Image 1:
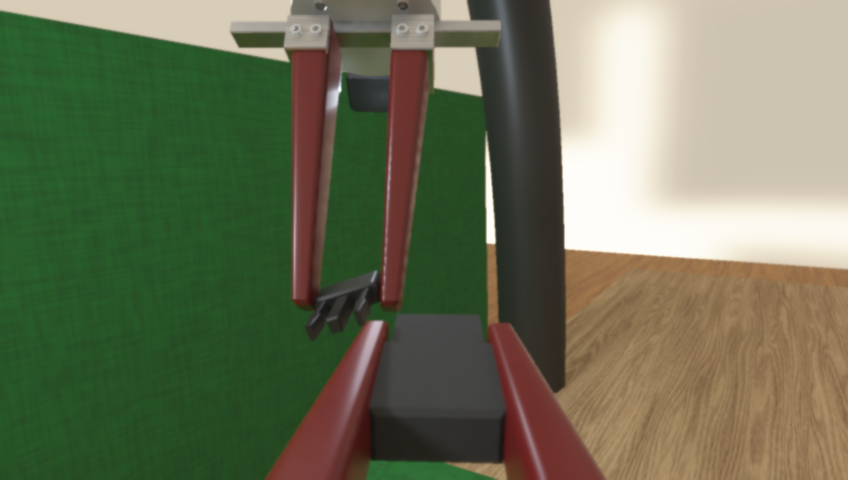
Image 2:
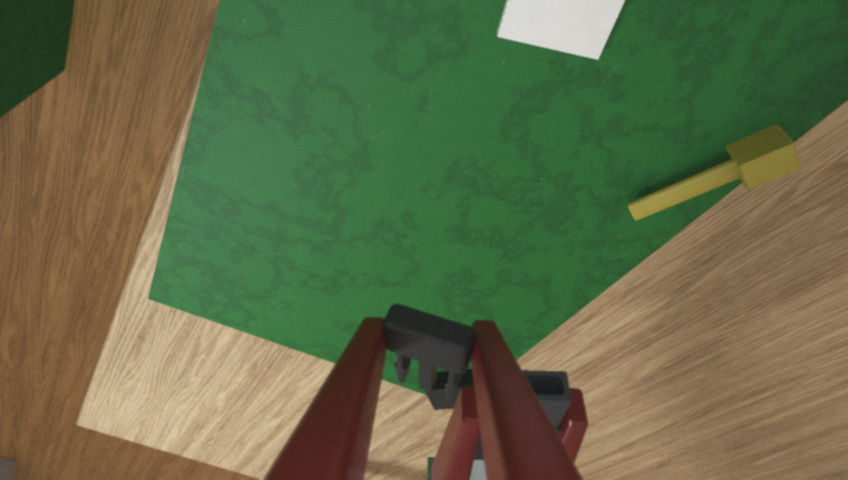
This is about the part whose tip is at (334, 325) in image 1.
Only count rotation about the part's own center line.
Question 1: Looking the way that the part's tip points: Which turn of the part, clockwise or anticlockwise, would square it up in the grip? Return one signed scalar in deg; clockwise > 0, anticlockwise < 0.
-18.7
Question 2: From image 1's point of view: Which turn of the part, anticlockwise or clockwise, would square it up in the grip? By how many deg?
18.7° clockwise
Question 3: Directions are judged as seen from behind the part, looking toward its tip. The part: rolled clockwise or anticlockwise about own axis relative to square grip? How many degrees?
18.7° clockwise
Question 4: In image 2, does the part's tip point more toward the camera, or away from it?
away
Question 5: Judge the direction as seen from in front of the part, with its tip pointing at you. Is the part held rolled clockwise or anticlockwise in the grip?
anticlockwise
